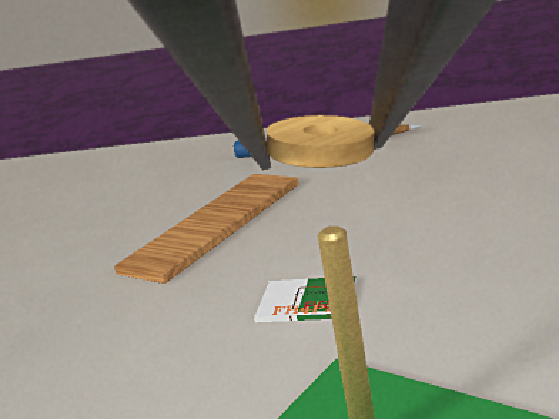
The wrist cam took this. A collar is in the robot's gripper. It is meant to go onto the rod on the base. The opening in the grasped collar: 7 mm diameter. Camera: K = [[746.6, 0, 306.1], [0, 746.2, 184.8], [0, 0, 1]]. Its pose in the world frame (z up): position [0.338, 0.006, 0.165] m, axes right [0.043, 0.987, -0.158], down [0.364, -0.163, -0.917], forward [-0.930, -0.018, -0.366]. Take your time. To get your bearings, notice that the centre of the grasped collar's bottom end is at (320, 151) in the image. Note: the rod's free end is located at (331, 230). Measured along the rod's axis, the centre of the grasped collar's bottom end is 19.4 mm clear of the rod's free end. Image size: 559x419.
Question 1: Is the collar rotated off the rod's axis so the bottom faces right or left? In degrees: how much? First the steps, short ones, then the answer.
Bottom at (320, 151)
10 mm back along its center line: (320, 102)
If it were straight, that would be at (312, 103)
The difference has a component of 7.5 px right
At about 5.07 px/mm, that's 7.5 / 5.07 = 1.5 mm
Its top leans asin(1.5 / 10) = 9° that way, so its bottom points left
Answer: Left, 9°

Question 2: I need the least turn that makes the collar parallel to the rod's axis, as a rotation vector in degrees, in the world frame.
[9, 1, 0]

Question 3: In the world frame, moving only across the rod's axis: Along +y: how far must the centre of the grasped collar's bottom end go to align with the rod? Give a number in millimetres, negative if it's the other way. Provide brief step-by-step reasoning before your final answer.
Move right ≈ -0.4 mm, along [0.01, 1.00, 0.00]
Move farther from the camera ≈ 3.5 mm, along [-1.00, 0.01, 0.00]
y: -0.4 × 1.0 + 3.5 × 0.01 = -0.4 mm
Answer: -0.4

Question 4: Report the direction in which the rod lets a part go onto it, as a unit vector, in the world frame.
[0.00, 0.00, -1.00]

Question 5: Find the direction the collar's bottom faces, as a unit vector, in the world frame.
[0.02, -0.15, -0.99]

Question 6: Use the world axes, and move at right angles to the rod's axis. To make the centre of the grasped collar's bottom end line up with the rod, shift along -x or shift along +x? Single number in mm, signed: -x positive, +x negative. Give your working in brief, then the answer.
Move right ≈ -0.4 mm, along [0.01, 1.00, 0.00]
Move farther from the camera ≈ 3.5 mm, along [-1.00, 0.01, 0.00]
x: -0.4 × 0.01 + 3.5 × -1.0 = -3.5 mm
Answer: 3.5

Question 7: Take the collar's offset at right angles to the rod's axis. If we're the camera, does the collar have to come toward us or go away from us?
away from us

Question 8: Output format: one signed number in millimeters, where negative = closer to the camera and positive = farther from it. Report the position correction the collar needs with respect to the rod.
3.5

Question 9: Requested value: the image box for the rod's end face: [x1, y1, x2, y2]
[321, 225, 341, 234]

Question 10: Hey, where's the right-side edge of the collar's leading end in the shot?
(373, 150)

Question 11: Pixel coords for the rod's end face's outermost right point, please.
(341, 228)

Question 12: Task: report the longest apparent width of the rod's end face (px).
20 px

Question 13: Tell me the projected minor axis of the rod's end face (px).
8 px

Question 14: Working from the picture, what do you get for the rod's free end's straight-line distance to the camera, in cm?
16.2 cm

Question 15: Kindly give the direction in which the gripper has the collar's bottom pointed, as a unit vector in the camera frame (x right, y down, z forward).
[0.01, 0.94, 0.35]

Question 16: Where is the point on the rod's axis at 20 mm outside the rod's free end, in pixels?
(317, 143)

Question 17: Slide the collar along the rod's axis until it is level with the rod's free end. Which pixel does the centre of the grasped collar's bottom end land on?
(334, 236)
